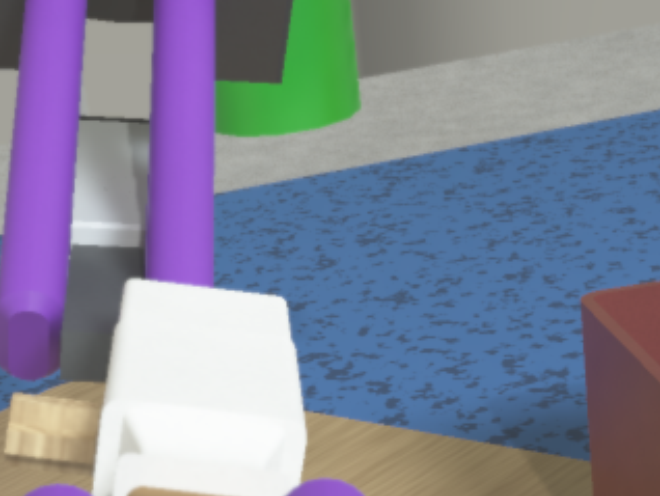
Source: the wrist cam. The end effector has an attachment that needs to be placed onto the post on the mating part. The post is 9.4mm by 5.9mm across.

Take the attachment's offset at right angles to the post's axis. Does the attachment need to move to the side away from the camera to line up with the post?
Yes

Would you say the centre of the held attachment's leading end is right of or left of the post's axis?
right

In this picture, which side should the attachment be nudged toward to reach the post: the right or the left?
It should be nudged toward the left.

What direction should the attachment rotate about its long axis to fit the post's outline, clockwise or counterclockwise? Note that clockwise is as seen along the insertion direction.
counterclockwise

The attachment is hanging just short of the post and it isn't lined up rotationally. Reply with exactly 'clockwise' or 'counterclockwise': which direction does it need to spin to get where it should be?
counterclockwise
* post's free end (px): (102, 357)
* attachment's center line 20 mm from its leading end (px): (196, 410)
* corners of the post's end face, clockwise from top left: (61, 330), (145, 335), (142, 384), (59, 380)
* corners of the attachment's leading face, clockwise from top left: (125, 276), (288, 296), (269, 419), (110, 400)
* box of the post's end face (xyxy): [59, 330, 145, 384]
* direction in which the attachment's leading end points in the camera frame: [0.04, -0.37, 0.93]
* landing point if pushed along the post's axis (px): (197, 344)
